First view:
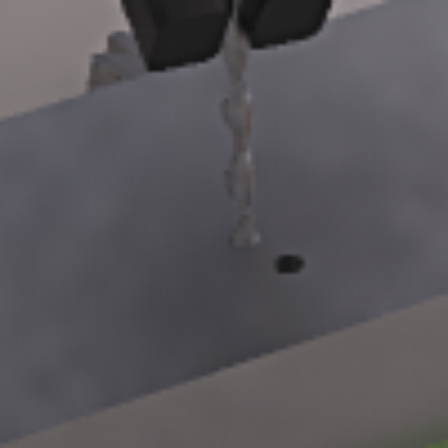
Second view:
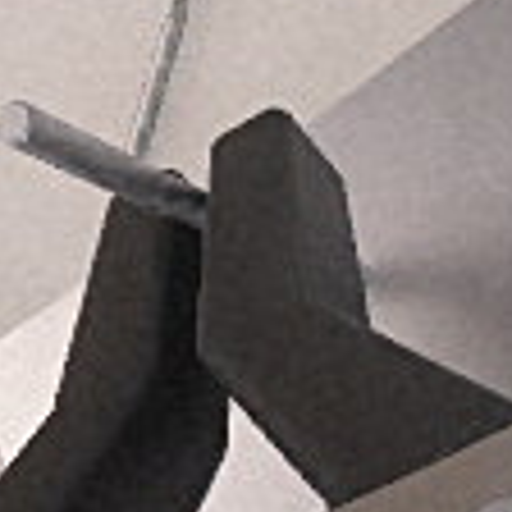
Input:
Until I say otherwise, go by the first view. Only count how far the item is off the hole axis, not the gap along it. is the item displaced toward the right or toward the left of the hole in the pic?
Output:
toward the left

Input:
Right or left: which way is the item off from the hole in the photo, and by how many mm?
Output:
Left, 5.0 mm

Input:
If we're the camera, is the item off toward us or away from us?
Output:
away from us

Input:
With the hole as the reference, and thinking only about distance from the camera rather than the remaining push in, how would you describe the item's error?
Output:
Further from the camera than the target

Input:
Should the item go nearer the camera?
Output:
Yes
